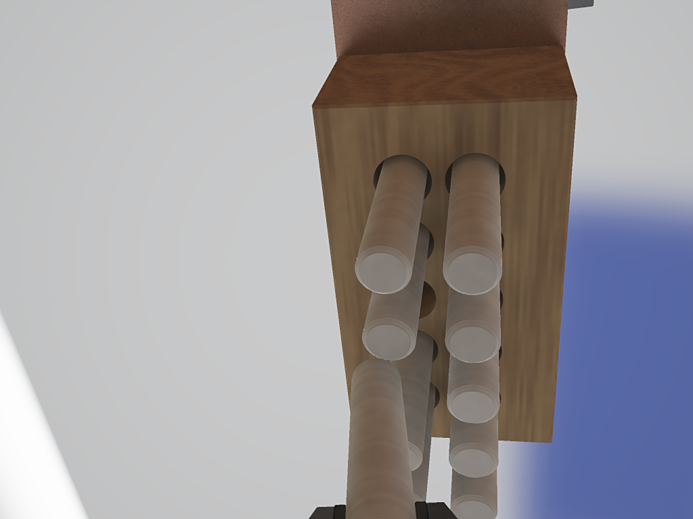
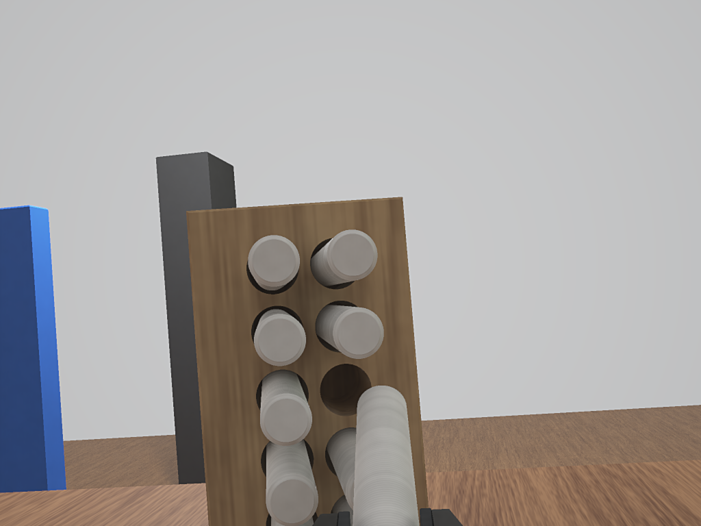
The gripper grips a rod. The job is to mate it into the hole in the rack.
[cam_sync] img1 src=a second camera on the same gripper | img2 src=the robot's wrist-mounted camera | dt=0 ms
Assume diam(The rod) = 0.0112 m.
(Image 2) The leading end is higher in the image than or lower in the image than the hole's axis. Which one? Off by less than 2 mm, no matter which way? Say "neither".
neither

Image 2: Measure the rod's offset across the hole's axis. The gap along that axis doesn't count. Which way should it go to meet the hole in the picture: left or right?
Left

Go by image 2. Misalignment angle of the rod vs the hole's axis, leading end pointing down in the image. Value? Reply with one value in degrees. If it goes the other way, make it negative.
-18

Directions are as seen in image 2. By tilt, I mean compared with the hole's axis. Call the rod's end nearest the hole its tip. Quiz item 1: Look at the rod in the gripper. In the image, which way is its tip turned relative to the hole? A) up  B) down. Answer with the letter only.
A
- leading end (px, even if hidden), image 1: (376,379)
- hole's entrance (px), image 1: (409,298)
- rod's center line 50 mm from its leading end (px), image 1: (380,506)
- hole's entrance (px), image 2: (345,389)
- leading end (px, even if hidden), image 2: (381,406)
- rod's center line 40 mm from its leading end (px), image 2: (385,507)
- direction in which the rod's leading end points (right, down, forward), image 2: [0.03, -0.26, 0.97]
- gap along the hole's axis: 32.5 mm
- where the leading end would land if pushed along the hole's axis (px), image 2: (363,389)
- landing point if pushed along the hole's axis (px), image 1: (391,297)
